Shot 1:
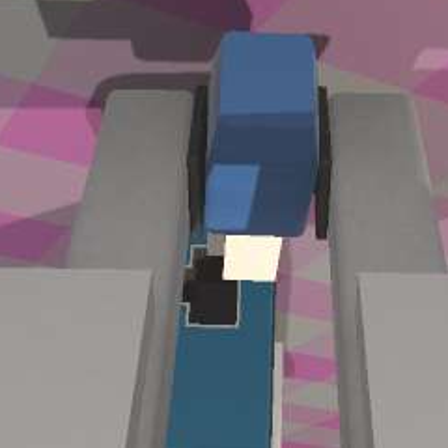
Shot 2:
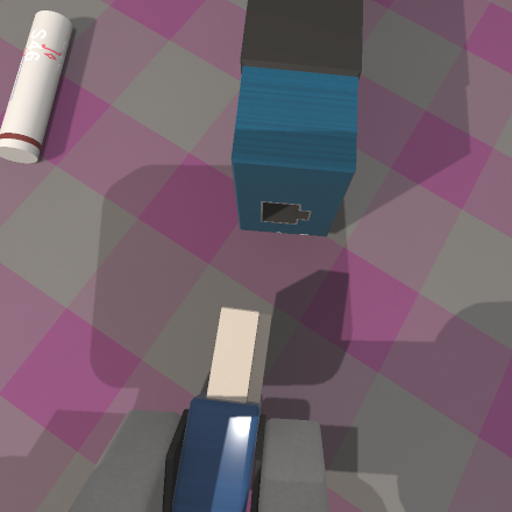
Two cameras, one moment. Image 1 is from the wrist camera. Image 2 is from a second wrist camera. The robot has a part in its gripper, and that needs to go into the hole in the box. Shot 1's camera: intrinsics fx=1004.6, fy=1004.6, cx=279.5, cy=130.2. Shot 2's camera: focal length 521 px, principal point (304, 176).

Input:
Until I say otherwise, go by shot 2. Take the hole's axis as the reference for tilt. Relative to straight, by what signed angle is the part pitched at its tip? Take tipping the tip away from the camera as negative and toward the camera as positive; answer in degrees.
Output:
+4°

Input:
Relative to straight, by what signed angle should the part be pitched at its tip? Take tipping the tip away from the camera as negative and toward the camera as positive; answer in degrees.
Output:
-4°

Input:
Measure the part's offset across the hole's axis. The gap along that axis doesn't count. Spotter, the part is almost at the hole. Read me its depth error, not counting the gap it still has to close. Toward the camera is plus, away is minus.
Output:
+0.7 mm

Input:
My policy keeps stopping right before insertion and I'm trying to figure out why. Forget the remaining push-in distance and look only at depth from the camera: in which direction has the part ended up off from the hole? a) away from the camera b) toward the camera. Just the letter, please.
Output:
b

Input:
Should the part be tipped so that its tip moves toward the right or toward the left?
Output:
Its tip should move toward the left.

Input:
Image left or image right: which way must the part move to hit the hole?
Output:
Image right

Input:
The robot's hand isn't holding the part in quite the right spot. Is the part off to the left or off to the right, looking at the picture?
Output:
It's off to the left.
